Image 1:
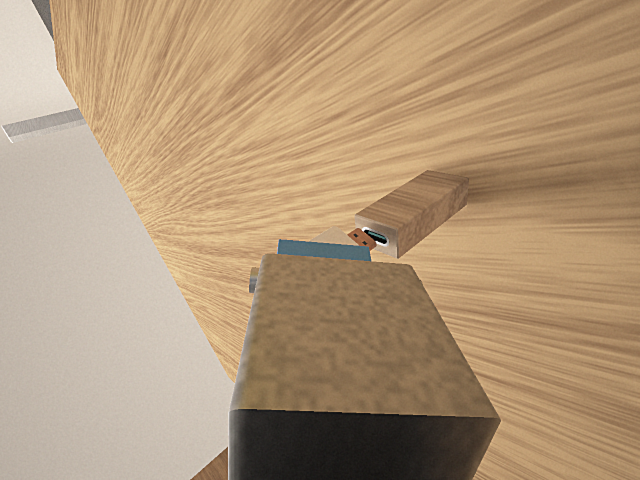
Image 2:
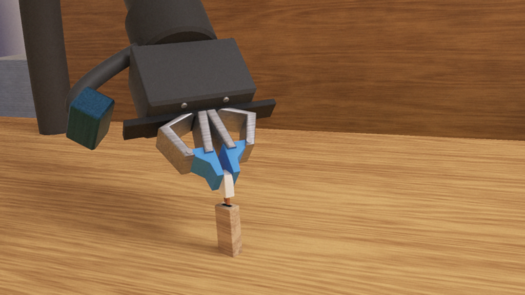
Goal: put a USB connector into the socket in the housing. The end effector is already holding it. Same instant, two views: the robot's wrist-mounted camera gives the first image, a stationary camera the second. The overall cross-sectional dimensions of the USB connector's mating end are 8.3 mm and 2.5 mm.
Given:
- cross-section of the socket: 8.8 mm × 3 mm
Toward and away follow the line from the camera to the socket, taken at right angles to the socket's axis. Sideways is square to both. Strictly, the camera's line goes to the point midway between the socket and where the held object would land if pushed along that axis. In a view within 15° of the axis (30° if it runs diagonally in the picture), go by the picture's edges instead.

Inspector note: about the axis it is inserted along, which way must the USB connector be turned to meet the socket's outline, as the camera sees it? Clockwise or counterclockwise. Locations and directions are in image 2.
counterclockwise
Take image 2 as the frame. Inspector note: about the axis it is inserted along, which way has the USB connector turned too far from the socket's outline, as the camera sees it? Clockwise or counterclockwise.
clockwise
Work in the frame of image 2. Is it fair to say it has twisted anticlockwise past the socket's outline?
No
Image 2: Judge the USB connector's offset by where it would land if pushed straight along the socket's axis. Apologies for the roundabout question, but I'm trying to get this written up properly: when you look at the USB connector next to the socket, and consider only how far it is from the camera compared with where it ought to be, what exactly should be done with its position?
Move it farther from the camera
